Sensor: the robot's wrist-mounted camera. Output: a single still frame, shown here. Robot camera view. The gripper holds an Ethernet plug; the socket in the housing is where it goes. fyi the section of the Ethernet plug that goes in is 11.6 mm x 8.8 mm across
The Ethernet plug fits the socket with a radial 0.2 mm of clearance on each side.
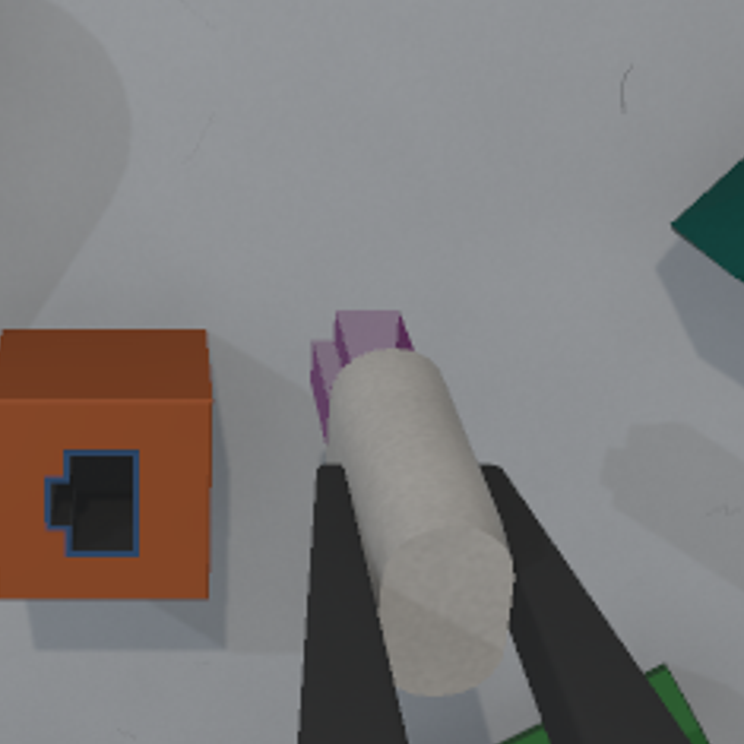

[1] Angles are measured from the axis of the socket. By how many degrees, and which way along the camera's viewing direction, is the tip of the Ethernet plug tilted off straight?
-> 4° toward the camera
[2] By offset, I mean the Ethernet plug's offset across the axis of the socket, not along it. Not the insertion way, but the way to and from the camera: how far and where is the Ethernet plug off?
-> 16.6 mm too close to the camera
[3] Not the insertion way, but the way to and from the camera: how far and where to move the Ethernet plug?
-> 16.6 mm farther from the camera
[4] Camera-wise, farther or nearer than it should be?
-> Nearer
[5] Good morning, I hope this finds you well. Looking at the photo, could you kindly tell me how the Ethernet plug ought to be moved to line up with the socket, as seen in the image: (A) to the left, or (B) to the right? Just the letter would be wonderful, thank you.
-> A
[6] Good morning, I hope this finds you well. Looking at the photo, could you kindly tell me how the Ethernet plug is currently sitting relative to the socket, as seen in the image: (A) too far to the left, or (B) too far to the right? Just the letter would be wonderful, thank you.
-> B
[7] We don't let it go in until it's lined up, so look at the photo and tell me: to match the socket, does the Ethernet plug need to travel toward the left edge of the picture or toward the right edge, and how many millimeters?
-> Toward the left edge, 30.1 mm
